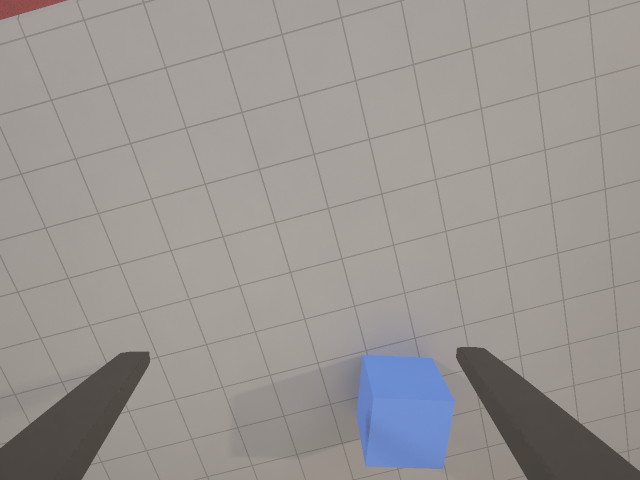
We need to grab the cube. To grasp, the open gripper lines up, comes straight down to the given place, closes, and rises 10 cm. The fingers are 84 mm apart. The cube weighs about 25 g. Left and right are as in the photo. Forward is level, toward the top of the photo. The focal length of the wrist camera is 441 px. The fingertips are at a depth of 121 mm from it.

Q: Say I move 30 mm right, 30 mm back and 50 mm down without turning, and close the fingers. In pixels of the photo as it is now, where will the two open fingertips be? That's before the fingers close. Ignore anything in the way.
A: (275, 358) and (482, 355)

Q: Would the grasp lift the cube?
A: No
